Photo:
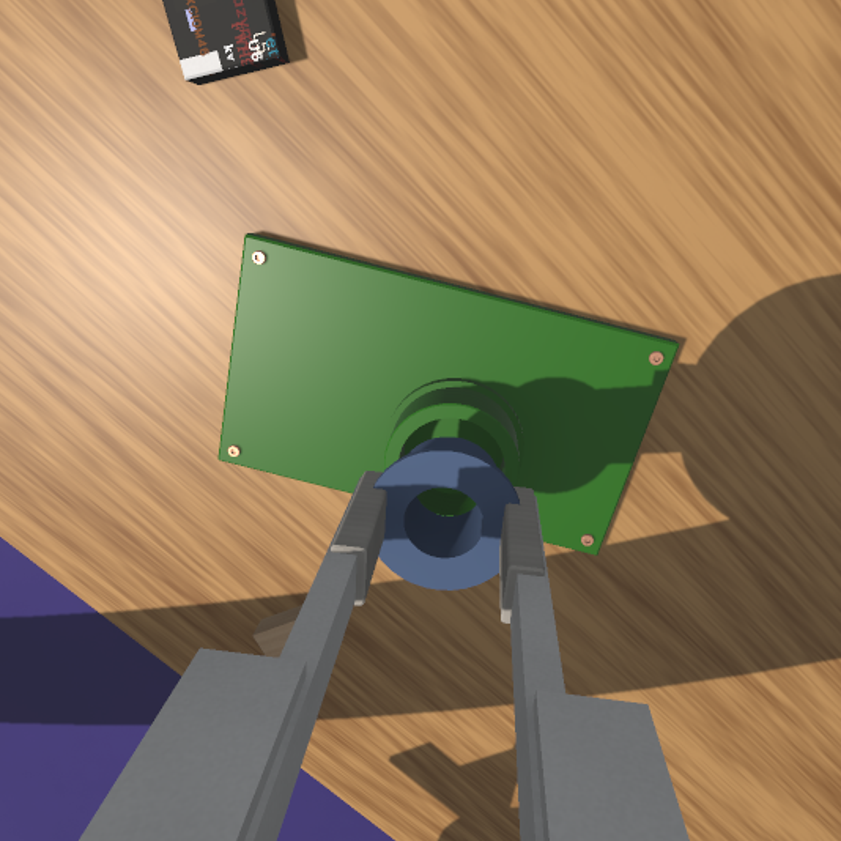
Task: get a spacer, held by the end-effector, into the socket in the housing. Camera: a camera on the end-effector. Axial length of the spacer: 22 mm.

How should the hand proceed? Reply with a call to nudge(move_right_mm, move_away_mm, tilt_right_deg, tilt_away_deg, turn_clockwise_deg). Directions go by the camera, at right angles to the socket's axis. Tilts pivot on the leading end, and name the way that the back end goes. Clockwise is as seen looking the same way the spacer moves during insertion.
nudge(0.0, 0.6, 0, 0, 0)
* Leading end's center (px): [448, 484]
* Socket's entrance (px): [451, 468]
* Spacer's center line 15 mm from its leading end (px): [445, 510]
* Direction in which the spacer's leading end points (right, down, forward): [0.09, -0.36, 0.93]
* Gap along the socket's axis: 12.4 mm
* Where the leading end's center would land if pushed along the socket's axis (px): [451, 466]
